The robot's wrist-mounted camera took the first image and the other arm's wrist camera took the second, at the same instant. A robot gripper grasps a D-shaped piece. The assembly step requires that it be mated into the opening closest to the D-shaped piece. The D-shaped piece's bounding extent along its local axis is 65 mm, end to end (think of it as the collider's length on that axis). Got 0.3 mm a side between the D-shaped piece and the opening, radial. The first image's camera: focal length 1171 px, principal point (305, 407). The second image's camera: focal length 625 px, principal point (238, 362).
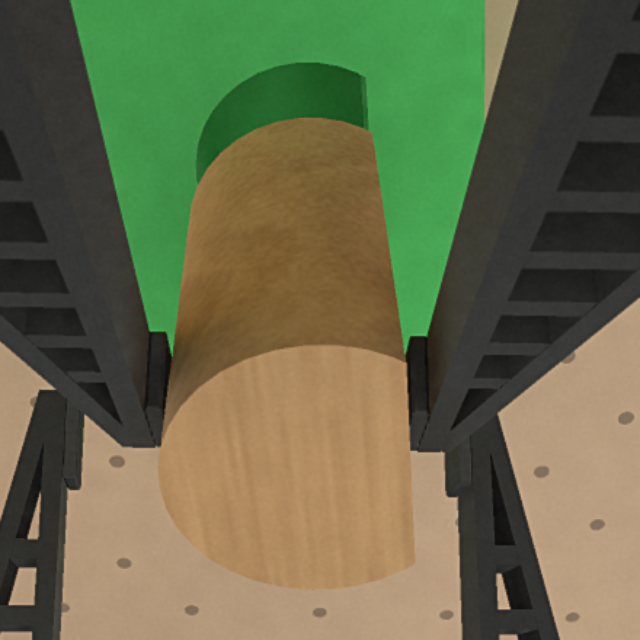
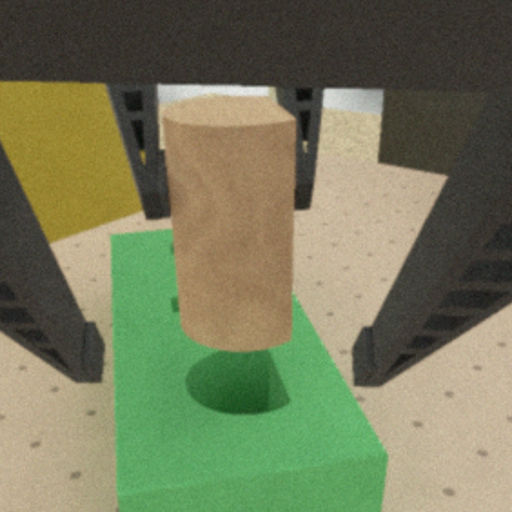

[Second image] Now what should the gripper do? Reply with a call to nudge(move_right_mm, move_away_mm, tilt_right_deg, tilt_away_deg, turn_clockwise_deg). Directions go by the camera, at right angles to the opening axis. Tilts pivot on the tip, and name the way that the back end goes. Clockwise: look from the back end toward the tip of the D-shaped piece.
nudge(0.0, -0.2, 0, 0, 0)
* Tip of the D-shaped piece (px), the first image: (309, 230)
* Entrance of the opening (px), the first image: (307, 170)
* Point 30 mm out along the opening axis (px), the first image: (310, 249)
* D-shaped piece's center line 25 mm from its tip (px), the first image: (312, 309)
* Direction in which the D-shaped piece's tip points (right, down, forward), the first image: [-0.02, -0.61, 0.79]
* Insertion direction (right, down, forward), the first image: [-0.02, -0.61, 0.79]
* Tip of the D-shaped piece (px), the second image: (243, 318)
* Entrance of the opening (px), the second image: (245, 378)
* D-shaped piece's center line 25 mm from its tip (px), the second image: (241, 246)
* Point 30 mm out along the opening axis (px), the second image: (243, 301)
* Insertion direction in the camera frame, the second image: [0.03, 0.84, 0.54]
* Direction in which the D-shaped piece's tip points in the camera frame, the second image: [0.03, 0.84, 0.54]
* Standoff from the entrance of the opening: 24 mm
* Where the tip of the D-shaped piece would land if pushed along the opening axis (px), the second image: (245, 378)
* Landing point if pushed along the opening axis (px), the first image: (307, 169)

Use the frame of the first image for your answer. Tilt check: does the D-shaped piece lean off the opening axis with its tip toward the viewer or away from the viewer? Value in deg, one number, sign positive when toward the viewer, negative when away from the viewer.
0
